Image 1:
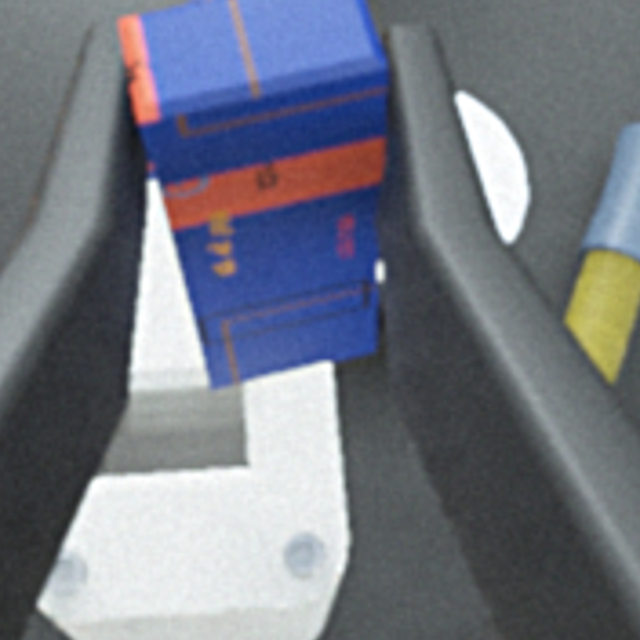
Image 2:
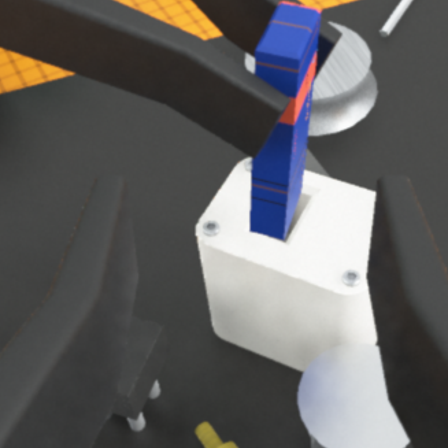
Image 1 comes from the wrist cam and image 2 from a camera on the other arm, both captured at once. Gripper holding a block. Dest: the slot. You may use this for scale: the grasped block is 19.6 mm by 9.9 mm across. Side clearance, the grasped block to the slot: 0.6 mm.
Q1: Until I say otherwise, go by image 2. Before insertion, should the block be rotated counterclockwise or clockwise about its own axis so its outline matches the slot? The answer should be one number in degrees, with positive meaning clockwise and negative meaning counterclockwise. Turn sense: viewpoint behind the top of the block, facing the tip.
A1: 9
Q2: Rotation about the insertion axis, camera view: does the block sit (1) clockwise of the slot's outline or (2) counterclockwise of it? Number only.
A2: 2
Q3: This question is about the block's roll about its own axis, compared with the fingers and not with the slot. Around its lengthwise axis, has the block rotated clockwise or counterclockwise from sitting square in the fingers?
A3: Counterclockwise
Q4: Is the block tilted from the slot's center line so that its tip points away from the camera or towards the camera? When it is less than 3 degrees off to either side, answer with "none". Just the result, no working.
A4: none
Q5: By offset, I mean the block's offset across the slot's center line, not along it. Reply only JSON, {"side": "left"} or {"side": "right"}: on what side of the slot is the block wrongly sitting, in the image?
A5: {"side": "left"}
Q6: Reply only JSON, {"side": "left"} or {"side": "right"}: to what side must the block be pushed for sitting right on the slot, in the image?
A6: {"side": "right"}
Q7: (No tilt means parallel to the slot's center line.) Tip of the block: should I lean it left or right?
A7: Right.
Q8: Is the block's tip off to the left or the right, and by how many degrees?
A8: The left, 5°
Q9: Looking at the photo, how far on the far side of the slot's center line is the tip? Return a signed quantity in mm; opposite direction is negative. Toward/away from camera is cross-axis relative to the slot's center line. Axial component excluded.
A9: -15.9
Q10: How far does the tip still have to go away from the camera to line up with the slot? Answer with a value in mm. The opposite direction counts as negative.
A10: 15.9
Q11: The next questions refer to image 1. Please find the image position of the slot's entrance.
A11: [166, 426]
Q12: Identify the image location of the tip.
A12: [283, 334]
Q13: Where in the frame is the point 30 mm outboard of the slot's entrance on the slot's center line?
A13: [149, 355]
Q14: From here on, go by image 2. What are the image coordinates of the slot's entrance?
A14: [283, 209]
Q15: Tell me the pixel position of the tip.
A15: [276, 212]
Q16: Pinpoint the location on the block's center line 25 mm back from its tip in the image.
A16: [280, 148]
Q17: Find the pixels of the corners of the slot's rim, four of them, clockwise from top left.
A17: [280, 181], [312, 191], [285, 239], [252, 227]
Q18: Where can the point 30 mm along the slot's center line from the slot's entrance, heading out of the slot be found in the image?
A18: [280, 140]
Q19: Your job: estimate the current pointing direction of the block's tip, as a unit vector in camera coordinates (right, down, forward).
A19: [-0.02, 0.69, 0.72]
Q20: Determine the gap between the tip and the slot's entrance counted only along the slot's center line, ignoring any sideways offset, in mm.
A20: 17.6 mm
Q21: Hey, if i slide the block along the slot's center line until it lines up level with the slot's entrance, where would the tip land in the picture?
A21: [278, 250]
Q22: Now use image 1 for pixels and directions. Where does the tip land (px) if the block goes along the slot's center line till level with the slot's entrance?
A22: [281, 377]
